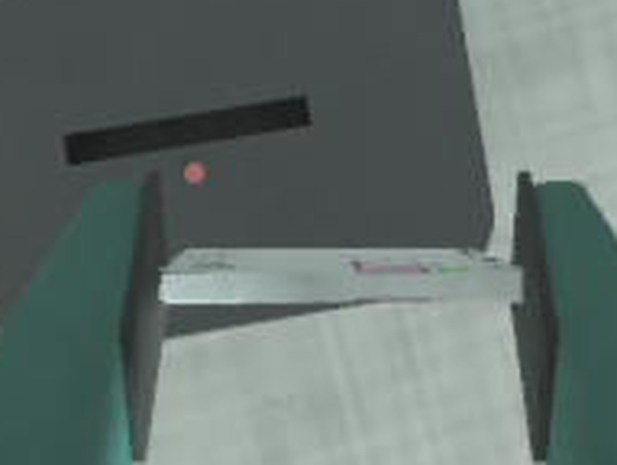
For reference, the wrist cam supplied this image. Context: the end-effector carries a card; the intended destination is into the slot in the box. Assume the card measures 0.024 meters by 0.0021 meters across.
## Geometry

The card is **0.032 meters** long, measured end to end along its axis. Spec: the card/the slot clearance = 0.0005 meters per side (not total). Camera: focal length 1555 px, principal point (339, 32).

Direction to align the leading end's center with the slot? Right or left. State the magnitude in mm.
left, 12.7 mm
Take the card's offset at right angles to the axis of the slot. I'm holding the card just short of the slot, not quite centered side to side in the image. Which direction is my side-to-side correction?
Leftward.
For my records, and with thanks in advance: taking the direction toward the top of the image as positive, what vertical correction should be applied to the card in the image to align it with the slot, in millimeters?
+11.3 mm
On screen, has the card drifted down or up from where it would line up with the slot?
Down
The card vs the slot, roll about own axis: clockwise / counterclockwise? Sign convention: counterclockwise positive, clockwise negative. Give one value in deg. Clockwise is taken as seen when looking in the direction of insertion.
-9
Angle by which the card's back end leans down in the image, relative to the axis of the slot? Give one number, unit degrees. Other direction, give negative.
-1
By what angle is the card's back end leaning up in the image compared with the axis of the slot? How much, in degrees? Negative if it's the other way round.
1
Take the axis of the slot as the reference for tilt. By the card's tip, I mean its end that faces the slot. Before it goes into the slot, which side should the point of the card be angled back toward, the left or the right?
It should be angled back toward the left.
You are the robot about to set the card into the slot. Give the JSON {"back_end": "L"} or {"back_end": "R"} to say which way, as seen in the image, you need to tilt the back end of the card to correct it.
{"back_end": "R"}
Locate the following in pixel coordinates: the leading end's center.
(328, 260)
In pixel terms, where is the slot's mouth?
(187, 130)
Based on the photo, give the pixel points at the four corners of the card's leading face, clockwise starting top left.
(188, 248), (467, 247), (467, 272), (188, 273)
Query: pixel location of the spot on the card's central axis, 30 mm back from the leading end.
(340, 284)
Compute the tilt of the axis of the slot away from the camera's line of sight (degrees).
1 degree
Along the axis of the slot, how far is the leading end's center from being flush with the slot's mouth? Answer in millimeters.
Can't tell exactly when looking along the axis: probably 19 to 36 mm. A look from the side would settle it.
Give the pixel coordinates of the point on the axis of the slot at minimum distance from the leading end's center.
(180, 128)
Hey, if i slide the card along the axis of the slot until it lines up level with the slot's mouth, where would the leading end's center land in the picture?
(311, 241)
